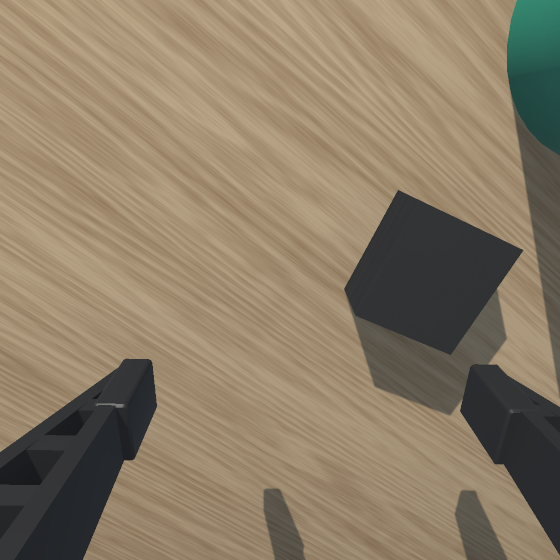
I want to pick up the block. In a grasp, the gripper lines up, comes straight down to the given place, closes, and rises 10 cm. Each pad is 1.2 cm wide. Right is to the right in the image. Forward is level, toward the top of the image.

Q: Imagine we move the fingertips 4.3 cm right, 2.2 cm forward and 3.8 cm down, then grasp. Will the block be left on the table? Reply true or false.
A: false

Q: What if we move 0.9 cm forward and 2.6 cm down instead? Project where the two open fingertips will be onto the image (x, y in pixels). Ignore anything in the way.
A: (176, 306) and (430, 310)

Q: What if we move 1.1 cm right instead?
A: (198, 383) and (505, 388)

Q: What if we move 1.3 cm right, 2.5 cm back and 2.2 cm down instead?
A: (223, 408) and (459, 411)

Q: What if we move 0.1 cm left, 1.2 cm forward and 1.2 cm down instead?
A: (157, 318) and (447, 323)

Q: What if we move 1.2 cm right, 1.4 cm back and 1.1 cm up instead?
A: (202, 462) and (526, 465)

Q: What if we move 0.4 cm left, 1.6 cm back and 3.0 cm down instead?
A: (175, 368) and (405, 372)

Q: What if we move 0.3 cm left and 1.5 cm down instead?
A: (160, 351) and (430, 355)

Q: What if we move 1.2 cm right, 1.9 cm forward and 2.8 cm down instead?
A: (214, 271) and (472, 276)
